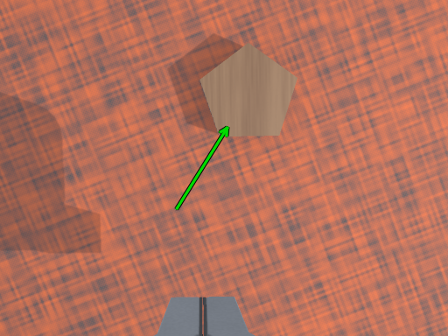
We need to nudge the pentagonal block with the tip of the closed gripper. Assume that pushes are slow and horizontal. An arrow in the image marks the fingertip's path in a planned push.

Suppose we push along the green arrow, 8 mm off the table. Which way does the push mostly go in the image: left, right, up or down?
up

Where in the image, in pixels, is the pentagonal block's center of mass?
[247, 94]

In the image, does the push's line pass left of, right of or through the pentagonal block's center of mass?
Through it

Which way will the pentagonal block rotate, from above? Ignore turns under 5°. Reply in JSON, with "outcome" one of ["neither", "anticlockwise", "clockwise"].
{"outcome": "neither"}
